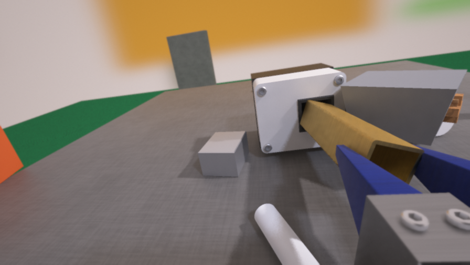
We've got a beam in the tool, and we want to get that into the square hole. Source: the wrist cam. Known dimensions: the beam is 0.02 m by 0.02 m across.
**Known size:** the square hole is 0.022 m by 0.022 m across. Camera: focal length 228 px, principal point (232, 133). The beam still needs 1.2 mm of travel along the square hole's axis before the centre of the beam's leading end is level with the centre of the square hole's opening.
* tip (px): (316, 115)
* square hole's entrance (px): (316, 114)

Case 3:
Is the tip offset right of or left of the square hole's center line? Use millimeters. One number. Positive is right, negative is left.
-0.6

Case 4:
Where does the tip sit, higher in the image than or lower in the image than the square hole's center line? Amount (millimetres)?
higher, 0.1 mm

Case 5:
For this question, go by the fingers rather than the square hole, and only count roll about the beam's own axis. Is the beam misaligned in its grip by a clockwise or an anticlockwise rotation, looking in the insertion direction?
Clockwise

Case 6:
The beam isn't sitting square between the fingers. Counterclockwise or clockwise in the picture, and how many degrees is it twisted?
Clockwise, 16°
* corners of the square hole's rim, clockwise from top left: (301, 102), (331, 98), (330, 126), (302, 129)
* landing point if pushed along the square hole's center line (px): (315, 114)

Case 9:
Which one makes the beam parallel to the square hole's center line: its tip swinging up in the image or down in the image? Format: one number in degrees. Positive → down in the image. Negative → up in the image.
-5

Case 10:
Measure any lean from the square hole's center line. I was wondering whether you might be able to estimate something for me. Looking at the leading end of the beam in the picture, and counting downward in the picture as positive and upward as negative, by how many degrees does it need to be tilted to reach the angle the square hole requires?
-5°

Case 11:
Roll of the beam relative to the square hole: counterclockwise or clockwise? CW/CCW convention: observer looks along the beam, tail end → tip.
clockwise

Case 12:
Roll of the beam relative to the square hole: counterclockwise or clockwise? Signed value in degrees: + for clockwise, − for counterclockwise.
20
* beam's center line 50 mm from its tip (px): (343, 135)
